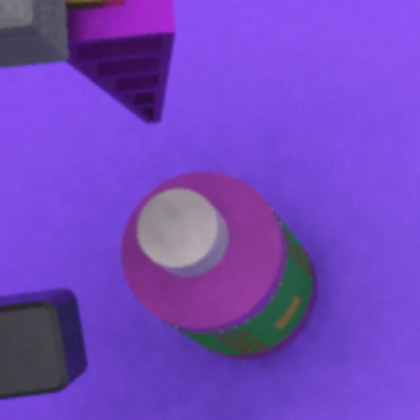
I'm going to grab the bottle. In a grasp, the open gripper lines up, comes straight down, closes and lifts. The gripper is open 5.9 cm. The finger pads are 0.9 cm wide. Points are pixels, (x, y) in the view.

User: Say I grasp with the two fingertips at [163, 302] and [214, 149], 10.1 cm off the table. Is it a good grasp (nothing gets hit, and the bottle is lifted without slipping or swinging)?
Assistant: Yes.
